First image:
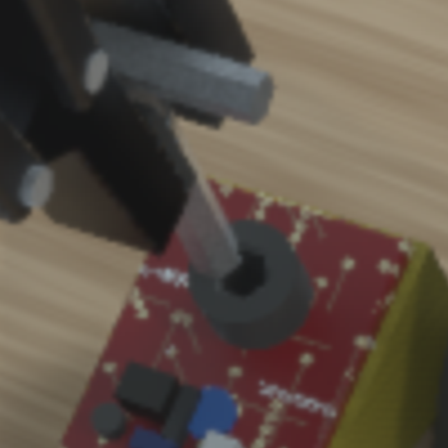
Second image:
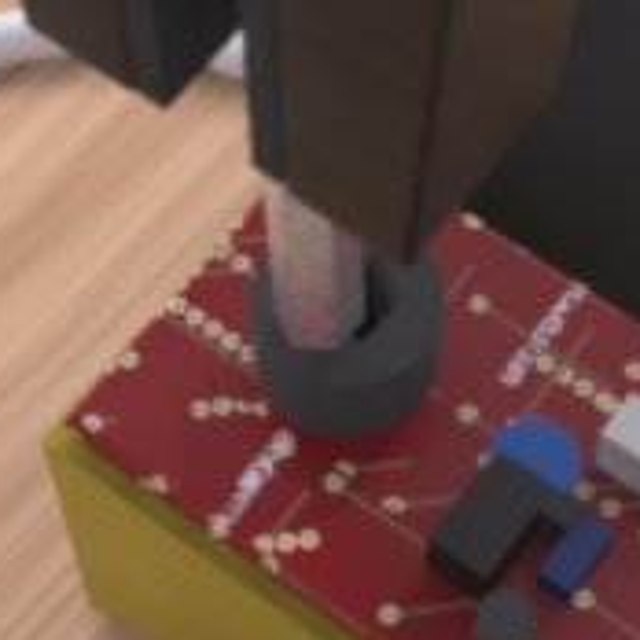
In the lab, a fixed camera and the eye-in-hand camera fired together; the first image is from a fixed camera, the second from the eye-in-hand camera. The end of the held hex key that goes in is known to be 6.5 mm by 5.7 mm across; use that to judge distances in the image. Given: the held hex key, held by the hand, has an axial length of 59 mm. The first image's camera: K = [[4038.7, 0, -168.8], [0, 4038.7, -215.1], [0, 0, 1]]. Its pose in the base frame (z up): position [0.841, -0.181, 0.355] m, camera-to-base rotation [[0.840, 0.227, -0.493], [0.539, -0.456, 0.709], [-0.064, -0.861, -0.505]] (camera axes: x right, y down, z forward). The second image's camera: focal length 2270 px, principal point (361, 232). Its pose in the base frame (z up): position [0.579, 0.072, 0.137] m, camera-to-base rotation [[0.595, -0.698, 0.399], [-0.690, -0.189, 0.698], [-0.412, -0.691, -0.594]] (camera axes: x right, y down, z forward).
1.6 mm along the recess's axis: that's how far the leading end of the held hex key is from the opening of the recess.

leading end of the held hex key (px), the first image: (217, 258)
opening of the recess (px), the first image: (241, 271)
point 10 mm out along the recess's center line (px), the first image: (221, 239)
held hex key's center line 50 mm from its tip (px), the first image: (126, 76)
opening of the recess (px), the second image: (346, 297)
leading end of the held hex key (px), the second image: (319, 317)
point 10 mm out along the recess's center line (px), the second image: (346, 230)
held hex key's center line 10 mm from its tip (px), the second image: (315, 244)
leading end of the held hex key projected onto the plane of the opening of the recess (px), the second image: (319, 326)
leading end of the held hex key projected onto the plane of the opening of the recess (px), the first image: (220, 263)
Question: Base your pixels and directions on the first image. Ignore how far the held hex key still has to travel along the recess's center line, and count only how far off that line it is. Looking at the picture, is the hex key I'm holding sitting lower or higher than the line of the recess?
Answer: higher
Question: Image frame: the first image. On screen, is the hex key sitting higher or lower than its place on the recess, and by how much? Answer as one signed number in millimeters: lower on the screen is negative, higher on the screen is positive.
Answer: +1.5 mm
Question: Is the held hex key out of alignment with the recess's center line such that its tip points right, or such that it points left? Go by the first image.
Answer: left
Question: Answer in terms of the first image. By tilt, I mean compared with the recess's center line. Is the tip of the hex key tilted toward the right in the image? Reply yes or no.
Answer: no
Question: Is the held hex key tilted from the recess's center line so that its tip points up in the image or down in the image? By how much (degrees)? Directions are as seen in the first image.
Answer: down, 1°
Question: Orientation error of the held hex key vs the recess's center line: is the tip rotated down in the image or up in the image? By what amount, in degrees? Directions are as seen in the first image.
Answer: down, 1°
